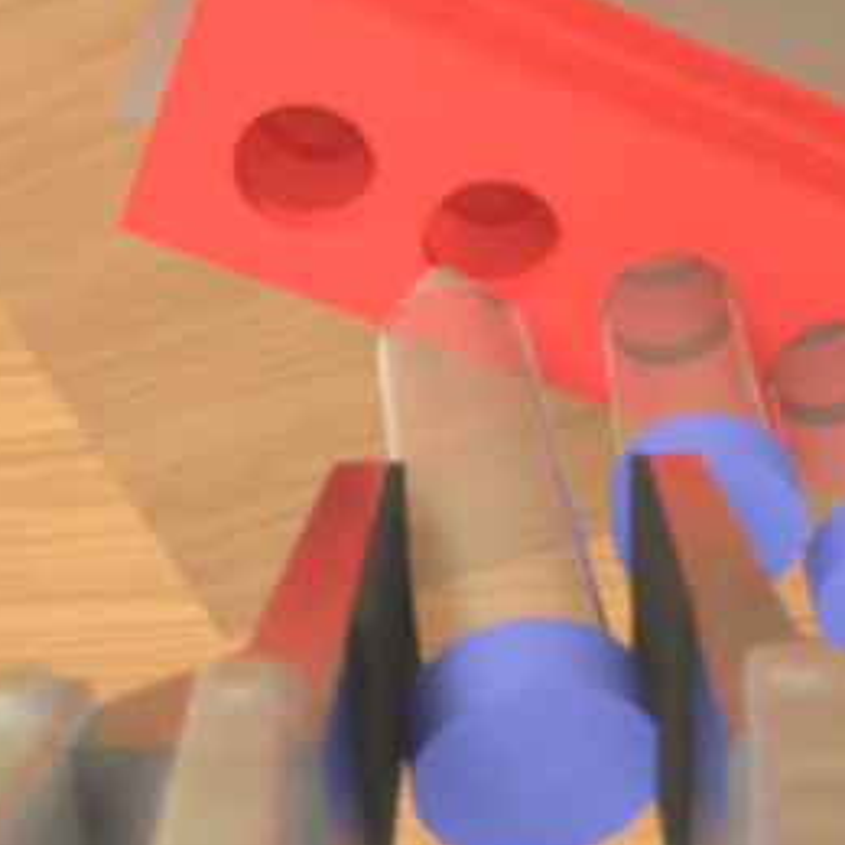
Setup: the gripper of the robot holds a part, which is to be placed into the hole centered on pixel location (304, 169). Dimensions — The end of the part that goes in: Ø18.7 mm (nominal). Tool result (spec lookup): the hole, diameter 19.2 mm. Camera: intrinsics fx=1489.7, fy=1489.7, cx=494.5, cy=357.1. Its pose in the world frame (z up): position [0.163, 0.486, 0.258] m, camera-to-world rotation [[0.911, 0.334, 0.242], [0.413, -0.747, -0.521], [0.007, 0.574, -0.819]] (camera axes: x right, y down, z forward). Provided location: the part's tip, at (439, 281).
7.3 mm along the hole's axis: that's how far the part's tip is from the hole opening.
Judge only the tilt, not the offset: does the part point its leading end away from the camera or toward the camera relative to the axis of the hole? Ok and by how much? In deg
Away, 2°

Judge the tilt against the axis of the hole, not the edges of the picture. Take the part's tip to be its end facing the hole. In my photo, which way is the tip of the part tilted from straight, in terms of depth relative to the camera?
Away from the camera

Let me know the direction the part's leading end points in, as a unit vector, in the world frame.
[-0.11, -0.07, -0.99]

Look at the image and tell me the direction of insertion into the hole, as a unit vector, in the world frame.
[0.00, 0.00, -1.00]

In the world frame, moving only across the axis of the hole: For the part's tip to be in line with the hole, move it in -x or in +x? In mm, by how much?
-x, 21.4 mm

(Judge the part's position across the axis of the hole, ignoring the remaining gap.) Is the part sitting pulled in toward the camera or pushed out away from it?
Pushed out away from the camera, 10.0 mm.

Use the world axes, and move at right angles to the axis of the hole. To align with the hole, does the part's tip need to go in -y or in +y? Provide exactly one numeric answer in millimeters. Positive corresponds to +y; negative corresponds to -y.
4.4

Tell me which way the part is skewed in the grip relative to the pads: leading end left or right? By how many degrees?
Left, 7°
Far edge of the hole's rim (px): (299, 232)
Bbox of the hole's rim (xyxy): [232, 103, 377, 232]
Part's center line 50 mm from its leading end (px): (488, 523)
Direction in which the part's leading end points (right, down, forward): [-0.13, -0.55, 0.82]
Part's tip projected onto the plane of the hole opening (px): (440, 252)
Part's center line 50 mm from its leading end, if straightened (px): (428, 533)
